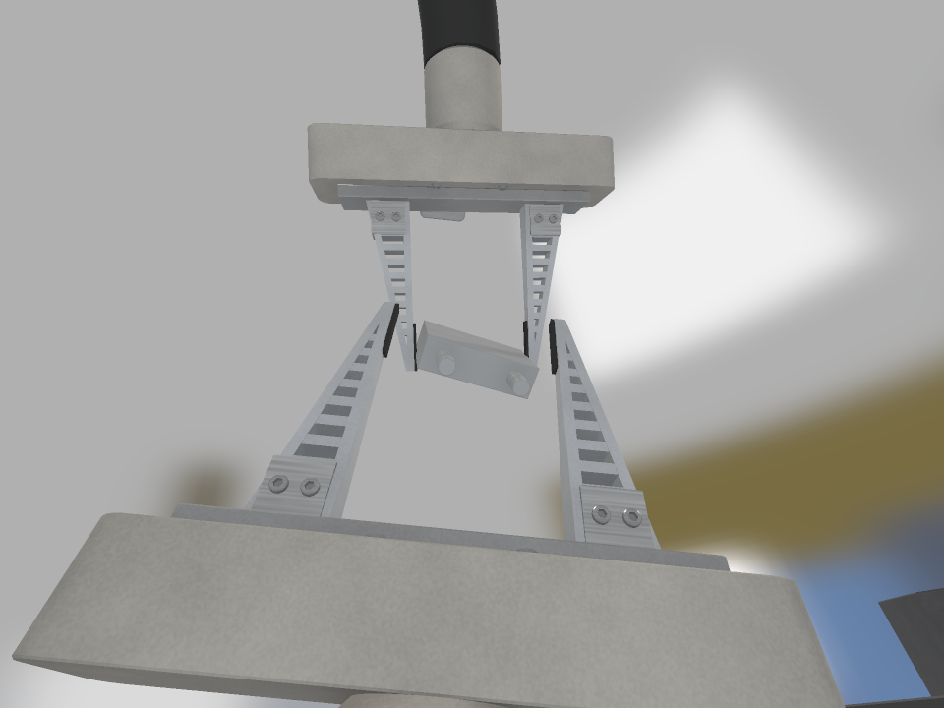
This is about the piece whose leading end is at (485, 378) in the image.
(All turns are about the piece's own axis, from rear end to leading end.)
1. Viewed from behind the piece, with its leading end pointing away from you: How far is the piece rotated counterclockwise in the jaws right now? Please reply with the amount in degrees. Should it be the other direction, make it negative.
19

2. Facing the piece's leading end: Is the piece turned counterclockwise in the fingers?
no
